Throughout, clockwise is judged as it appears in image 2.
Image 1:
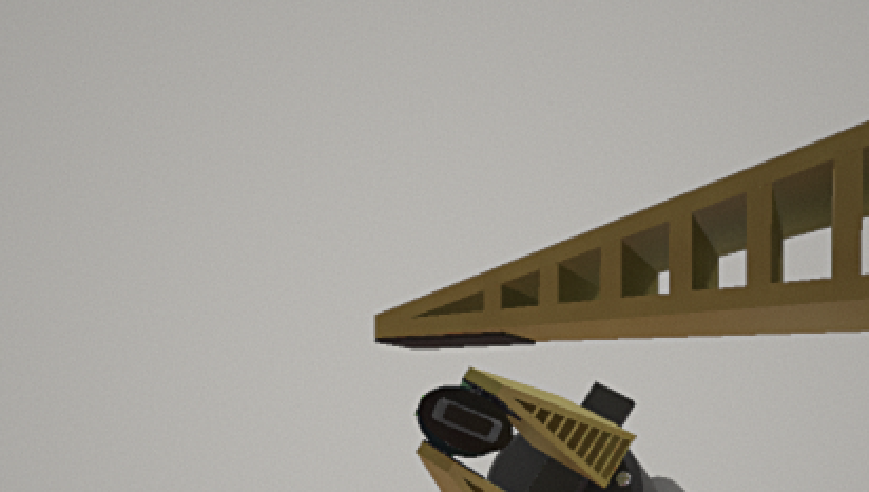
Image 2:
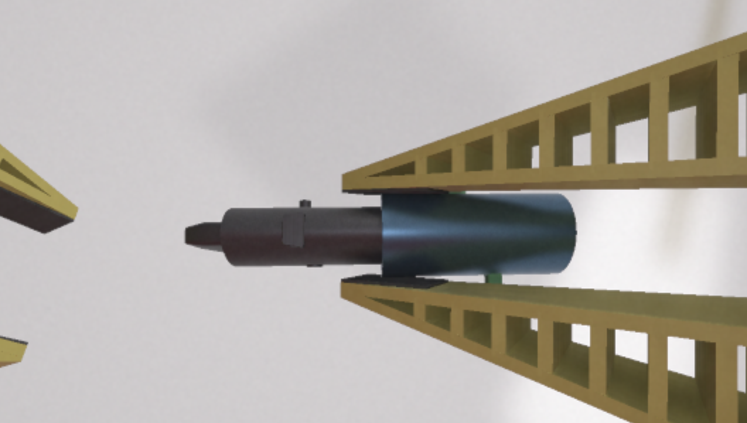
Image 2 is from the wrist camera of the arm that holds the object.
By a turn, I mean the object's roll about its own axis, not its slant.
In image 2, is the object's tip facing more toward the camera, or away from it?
away

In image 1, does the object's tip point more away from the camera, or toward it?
toward

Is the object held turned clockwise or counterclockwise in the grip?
clockwise
